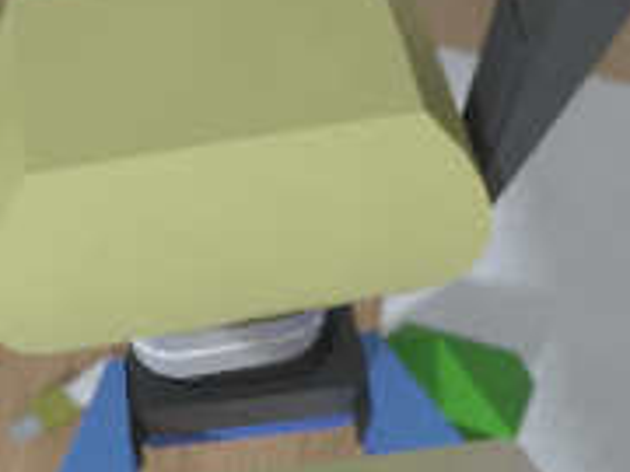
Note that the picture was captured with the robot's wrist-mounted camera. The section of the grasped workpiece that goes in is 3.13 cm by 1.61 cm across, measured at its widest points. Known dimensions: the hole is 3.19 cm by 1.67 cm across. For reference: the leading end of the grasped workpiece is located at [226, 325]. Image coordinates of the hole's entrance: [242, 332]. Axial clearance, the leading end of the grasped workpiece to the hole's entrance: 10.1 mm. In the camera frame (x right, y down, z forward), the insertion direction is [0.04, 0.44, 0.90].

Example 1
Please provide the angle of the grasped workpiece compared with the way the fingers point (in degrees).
1°
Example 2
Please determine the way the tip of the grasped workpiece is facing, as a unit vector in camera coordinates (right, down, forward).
[0.06, 0.43, 0.90]
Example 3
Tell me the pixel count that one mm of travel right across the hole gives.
5.8
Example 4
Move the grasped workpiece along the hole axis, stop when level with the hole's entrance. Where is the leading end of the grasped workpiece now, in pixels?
[227, 349]
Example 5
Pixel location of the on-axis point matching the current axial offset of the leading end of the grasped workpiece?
[242, 307]
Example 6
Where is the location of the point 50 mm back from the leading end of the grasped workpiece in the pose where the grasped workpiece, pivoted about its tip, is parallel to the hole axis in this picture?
[223, 157]
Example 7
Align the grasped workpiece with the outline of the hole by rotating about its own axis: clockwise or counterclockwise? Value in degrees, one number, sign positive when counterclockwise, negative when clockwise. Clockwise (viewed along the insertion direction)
-3
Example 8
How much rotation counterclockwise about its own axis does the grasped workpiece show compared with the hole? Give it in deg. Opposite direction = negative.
3
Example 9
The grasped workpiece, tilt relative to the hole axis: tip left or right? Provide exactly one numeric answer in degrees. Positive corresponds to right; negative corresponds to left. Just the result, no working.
1
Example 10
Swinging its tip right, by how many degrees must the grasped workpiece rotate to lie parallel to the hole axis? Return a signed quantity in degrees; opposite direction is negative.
-1
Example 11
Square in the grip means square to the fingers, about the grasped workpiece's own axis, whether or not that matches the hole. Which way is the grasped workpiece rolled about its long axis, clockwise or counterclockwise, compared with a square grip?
counterclockwise
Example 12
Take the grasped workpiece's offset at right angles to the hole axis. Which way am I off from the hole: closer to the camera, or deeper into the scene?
Closer to the camera.
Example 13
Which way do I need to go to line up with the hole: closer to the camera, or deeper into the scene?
Deeper into the scene.
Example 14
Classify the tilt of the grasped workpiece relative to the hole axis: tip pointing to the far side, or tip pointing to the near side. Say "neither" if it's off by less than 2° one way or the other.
neither
